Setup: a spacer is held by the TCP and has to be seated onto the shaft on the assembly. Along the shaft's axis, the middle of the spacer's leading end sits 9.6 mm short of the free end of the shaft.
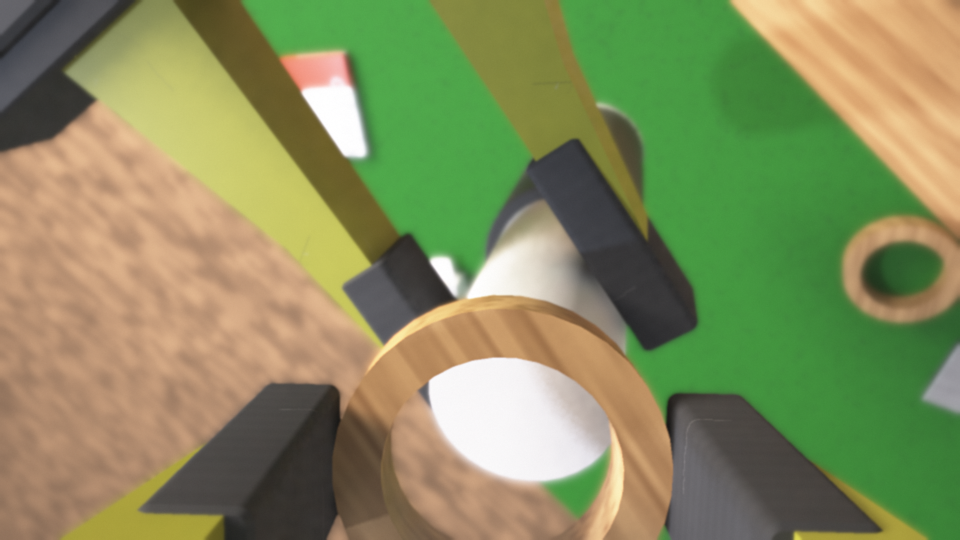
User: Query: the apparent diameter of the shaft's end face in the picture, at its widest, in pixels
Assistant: 196 px

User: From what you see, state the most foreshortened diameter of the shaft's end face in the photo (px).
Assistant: 168 px

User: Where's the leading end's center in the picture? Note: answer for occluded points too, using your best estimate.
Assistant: (501, 445)

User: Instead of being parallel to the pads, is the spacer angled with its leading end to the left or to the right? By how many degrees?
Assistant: 0 degrees

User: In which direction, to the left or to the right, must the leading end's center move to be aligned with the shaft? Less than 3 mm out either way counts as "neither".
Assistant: neither

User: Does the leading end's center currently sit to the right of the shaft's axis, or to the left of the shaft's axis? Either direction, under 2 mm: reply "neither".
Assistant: neither

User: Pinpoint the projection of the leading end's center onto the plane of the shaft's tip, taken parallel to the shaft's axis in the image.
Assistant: (513, 403)

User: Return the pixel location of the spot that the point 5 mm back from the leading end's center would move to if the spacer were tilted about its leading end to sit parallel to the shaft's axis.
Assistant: (493, 471)

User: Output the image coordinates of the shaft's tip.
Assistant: (524, 398)

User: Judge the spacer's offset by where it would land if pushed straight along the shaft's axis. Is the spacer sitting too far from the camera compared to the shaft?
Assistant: Yes

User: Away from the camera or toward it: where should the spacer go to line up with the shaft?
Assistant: Toward it

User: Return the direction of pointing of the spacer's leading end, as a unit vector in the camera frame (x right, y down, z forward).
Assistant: [0.02, -0.14, 0.99]

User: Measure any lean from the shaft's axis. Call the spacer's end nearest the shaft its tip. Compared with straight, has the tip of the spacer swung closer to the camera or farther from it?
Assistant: farther

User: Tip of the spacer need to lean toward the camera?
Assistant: Yes

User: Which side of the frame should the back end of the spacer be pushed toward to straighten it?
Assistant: Left

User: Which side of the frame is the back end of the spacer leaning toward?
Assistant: Right

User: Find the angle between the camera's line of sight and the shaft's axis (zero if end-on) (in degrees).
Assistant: 31 degrees
